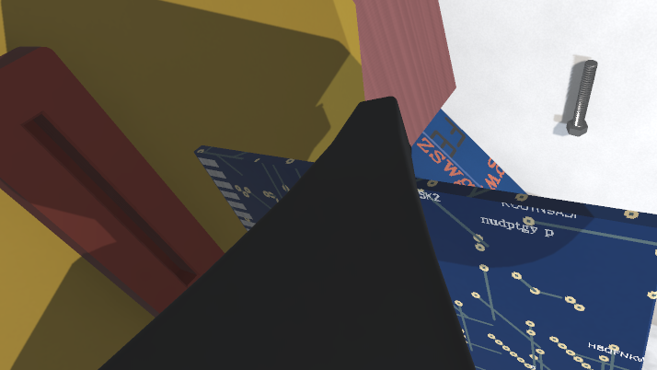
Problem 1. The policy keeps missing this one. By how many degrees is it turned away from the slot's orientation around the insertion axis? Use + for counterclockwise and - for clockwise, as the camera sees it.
-2.6°
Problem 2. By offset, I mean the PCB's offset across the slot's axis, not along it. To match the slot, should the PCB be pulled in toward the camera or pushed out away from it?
Pulled in
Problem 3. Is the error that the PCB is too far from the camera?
Yes
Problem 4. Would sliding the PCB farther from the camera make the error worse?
Yes
